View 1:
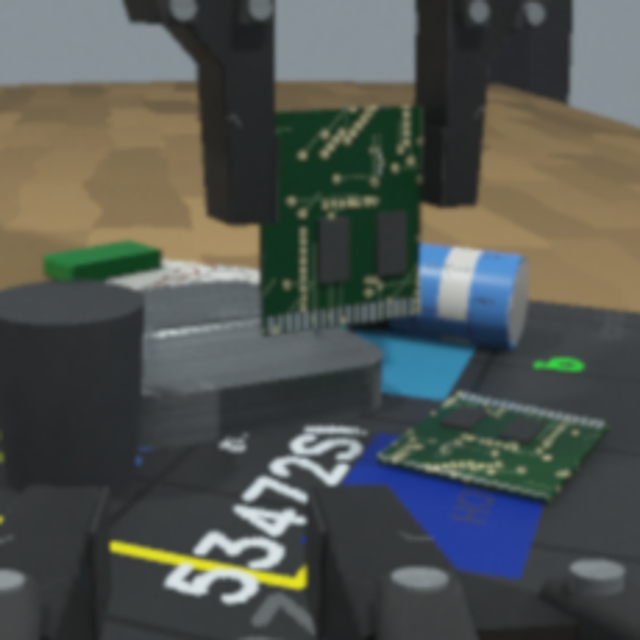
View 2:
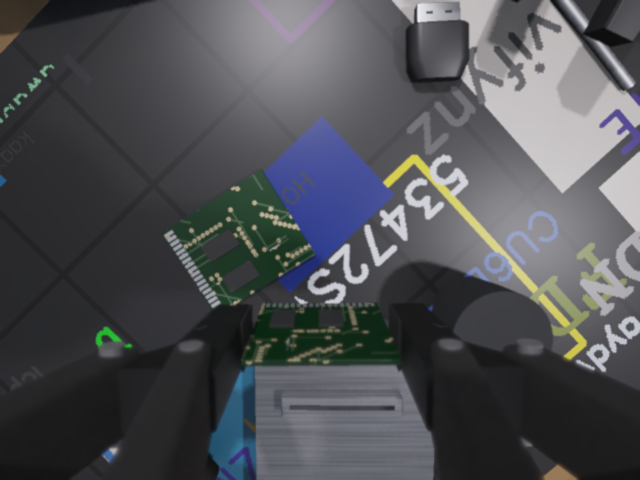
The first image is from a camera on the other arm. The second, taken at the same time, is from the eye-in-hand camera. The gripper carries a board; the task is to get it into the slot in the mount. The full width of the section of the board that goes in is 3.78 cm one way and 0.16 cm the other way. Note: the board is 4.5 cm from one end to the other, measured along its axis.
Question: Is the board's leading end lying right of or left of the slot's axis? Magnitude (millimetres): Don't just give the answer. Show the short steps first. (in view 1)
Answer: Leading end at (342, 324), slot at (227, 319)
Gap along the axis ≈ 9.1 mm
Pushed straight in, it lands at (341, 366)
Its miss has a component of 114.7 px right
Scale that way ≈ 4.45 px/mm
Offset = 114.7 / 4.45 = 25.8 mm
Answer: Right, 25.8 mm
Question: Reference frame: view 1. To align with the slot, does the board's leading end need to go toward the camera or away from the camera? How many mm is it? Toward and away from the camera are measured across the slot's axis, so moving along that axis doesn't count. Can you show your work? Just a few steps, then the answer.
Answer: View 1: leading end at (342, 324), slot at (227, 319)
View 2: leading end at (319, 305), slot at (342, 407)
Let g be the gap along the axis, d the offset away from view 1's camera, and s the offset to the right in view 1
s ≈ 25.8 mm
In view 1 it looks -0.8 mm out along the axis: 0.96 g + 0.29 d - 0.01 s = -0.8
In view 2 it looks -32.5 mm out along the axis: 0.45 g + 0.75 d - 0.49 s = -32.5
Solving: g = 9.1 mm, d = -31.9 mm
Answer: Away, 31.9 mm
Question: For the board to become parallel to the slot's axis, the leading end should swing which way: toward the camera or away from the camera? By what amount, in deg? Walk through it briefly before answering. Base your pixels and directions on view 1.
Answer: If it were straight, the board would be seen about 73° from end-on
It's seen about 75° from end-on
Its tail end leans 75 - 73 = 2° away from the camera, so its leading end points toward the camera
Answer: Away, 2°
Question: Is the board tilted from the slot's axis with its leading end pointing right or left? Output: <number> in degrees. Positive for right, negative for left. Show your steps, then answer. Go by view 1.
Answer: Leading end at (342, 324)
30 mm back along its center line: (342, 181)
If it were straight, that would be at (347, 182)
The difference has a component of 4.0 px left
At about 4.92 px/mm, that's 4.0 / 4.92 = 0.8 mm
Its tail end leans asin(0.8 / 30) = 2° that way, so its leading end points right
Answer: +2
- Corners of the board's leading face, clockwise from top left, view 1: (260, 335), (415, 313), (419, 314), (263, 337)
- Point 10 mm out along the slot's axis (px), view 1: (227, 279)
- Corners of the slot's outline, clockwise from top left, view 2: (289, 405), (394, 405), (394, 410), (289, 410)
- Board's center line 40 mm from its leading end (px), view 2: (321, 354)
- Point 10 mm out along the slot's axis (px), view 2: (343, 421)
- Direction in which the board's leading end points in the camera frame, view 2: [-0.01, -0.17, 0.99]
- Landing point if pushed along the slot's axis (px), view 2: (319, 298)
